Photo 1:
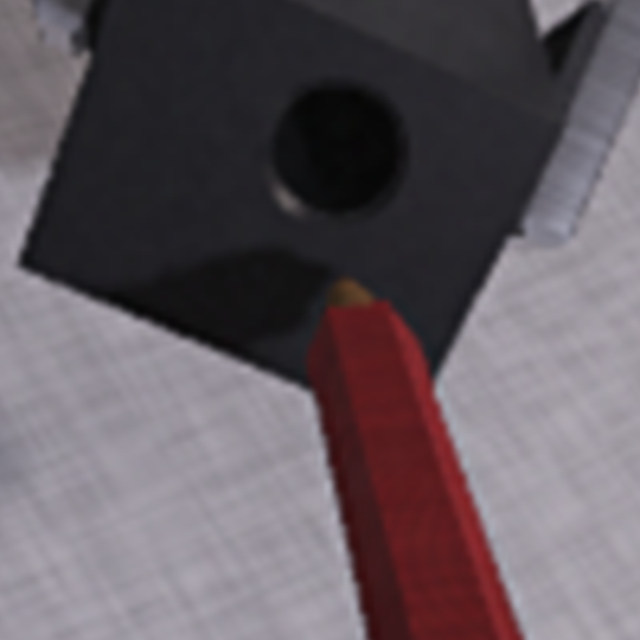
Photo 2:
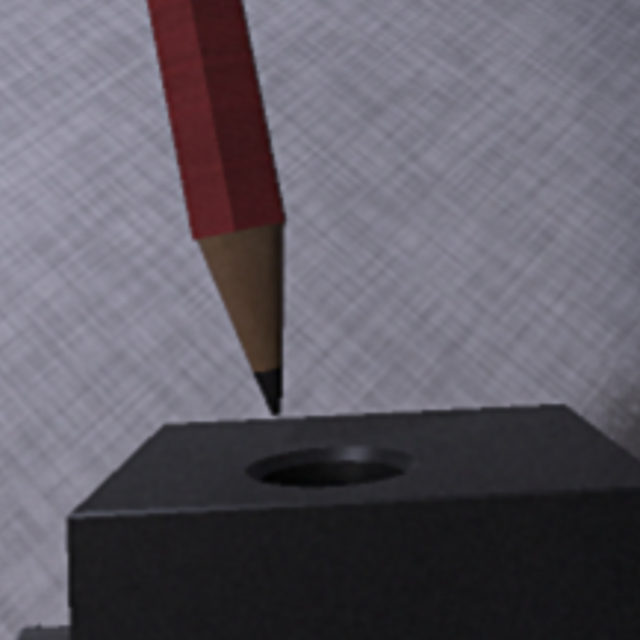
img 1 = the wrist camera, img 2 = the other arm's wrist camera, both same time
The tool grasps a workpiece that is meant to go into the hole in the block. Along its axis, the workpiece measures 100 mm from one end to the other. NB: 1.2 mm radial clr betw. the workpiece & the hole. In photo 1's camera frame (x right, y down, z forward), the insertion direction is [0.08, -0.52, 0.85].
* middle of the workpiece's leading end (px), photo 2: (276, 414)
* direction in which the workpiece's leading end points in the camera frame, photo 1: [-0.06, -0.54, 0.84]
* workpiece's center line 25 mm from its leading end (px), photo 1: (368, 376)
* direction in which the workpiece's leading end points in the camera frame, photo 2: [0.20, 0.98, -0.08]
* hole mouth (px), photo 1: (334, 153)
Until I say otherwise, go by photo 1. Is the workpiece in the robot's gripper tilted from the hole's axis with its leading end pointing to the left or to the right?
left
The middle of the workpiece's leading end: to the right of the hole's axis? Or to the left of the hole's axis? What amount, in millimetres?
2.2 mm right
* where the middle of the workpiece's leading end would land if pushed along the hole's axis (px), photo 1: (341, 269)
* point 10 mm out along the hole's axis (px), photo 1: (330, 181)
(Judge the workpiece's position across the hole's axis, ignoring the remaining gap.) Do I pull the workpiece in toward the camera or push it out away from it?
Pull it in toward the camera, 12.1 mm.
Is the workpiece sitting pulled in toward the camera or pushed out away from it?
Pushed out away from the camera, 12.1 mm.
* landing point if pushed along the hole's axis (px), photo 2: (278, 443)
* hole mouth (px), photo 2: (331, 465)
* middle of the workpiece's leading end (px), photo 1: (340, 278)
